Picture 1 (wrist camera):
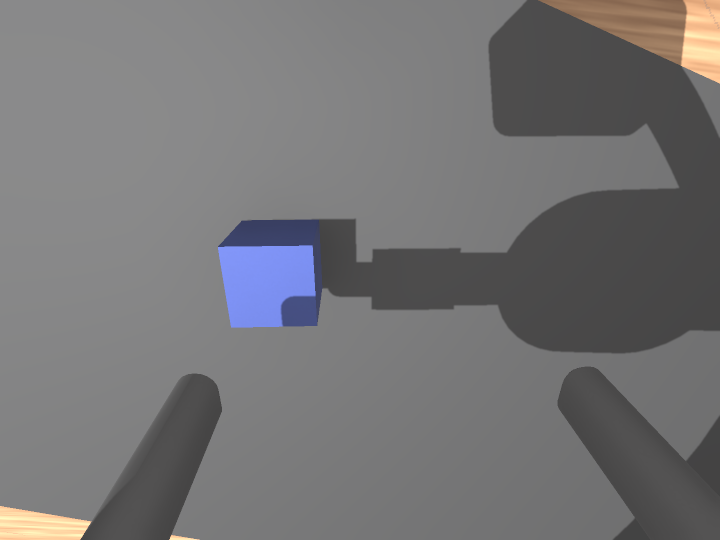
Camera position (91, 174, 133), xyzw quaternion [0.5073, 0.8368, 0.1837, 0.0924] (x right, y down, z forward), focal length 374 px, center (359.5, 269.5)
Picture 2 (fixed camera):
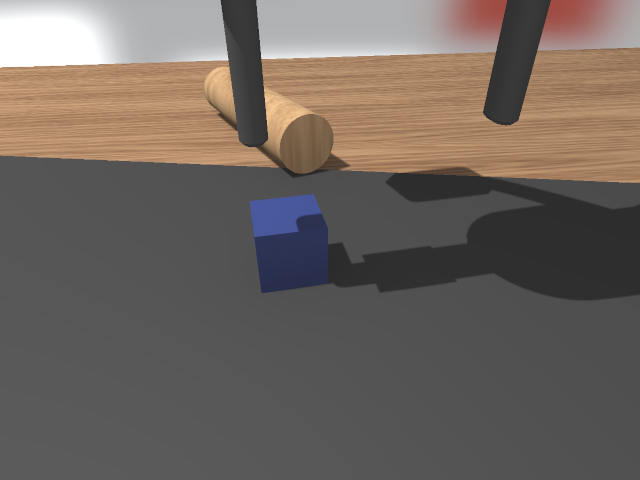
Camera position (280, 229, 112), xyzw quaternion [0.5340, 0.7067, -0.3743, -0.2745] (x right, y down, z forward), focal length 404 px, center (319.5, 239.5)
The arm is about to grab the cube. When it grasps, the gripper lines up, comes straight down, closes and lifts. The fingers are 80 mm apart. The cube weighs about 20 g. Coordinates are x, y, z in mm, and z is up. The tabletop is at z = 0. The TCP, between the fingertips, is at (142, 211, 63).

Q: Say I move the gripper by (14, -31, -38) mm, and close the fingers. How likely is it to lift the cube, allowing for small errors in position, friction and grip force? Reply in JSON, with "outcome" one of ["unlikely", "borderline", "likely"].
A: {"outcome": "borderline"}
